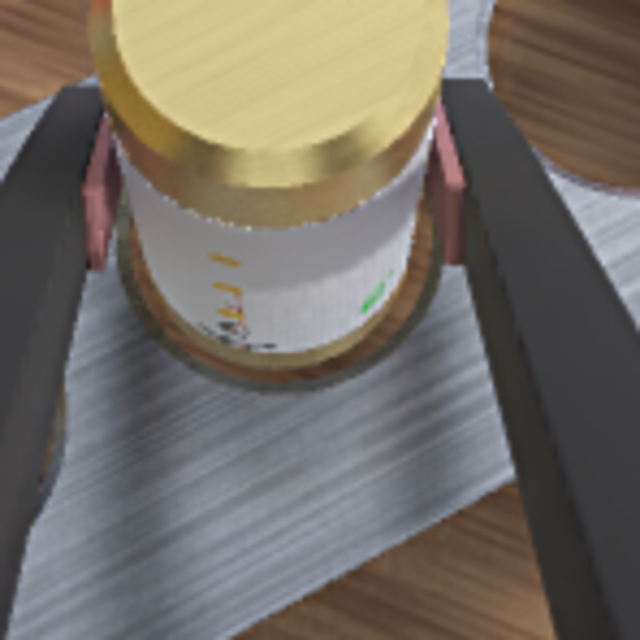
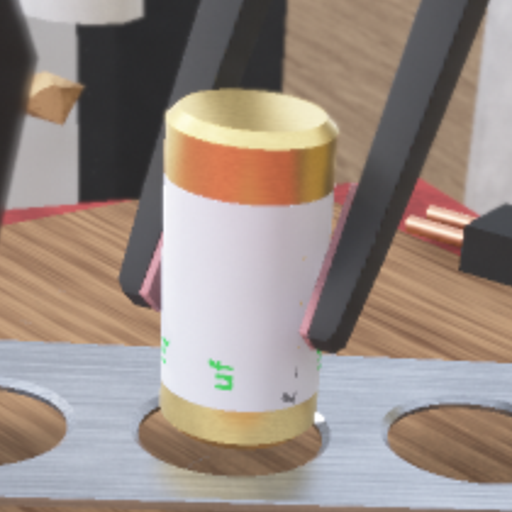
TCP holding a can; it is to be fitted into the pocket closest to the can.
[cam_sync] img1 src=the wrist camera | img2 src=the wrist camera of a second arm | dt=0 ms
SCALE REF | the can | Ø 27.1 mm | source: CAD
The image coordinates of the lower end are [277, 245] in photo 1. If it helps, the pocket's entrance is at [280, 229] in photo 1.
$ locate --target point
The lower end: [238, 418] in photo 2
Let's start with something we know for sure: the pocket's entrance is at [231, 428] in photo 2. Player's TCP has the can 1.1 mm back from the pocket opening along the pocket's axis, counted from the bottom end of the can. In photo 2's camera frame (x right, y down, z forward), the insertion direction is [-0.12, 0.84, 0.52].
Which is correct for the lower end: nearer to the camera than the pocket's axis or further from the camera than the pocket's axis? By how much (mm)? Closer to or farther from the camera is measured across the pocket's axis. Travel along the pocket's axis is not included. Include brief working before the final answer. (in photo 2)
Photo 2: lower end at [238, 418], pocket at [231, 428]
Photo 1: lower end at [277, 245], pocket at [280, 229]
Let g be the gap along the axis, d the offset away from photo 2's camera, and s the offset to the right in photo 2
s ≈ 1.2 mm
In photo 2 it looks 1.8 mm out along the axis: 0.89 g + 0.45 d = 1.8
In photo 1 it looks -1.6 mm out along the axis: 0.33 g - 0.86 d - 0.38 s = -1.6
Solving: g = 1.1 mm, d = 1.8 mm
=> 1.8 mm further
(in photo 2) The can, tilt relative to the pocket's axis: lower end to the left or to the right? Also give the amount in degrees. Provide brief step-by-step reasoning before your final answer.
Lower end at [238, 418]
50 mm back along its center line: [252, 135]
If it were straight, that would be at [251, 134]
The difference has a component of 0.9 px to the right
At about 6.4 px/mm, that's 0.9 / 6.4 = 0.1 mm
Its top leans asin(0.1 / 50) = 0° that way
=> 0°
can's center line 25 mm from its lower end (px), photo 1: [274, 153]
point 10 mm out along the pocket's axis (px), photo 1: [279, 195]
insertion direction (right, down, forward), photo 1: [0.00, 0.41, 0.91]
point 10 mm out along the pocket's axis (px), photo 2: [233, 376]
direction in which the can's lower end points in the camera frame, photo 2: [-0.12, 0.84, 0.52]
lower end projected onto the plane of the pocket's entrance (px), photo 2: [238, 424]
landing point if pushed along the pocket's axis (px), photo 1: [277, 248]
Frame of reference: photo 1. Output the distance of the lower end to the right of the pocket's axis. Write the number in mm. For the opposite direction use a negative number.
-0.4
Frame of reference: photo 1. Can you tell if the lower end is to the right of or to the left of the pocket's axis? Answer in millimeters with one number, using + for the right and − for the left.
-0.4
